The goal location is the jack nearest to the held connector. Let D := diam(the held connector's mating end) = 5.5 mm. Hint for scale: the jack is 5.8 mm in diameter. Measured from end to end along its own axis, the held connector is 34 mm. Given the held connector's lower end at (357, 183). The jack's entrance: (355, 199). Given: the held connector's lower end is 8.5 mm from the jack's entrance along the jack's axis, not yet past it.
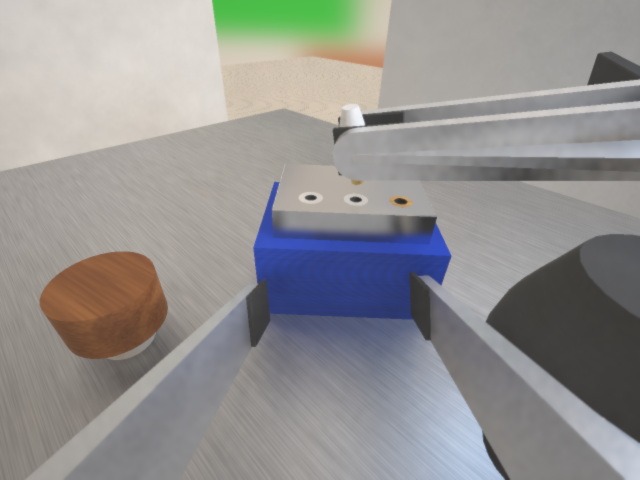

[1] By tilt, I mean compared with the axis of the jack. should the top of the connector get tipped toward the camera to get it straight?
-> no
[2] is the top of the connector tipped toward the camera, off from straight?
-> yes
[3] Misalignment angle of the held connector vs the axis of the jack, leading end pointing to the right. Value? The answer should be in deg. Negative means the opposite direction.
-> 10
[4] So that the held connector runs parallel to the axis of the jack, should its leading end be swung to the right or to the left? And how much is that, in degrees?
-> 10° left
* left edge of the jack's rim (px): (349, 198)
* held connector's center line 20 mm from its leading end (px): (353, 141)
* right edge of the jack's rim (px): (361, 200)
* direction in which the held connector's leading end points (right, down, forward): [0.16, 0.76, 0.63]
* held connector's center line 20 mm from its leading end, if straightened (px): (362, 140)
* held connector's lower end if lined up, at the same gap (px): (357, 183)
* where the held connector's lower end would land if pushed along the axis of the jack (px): (355, 199)
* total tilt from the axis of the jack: 11°
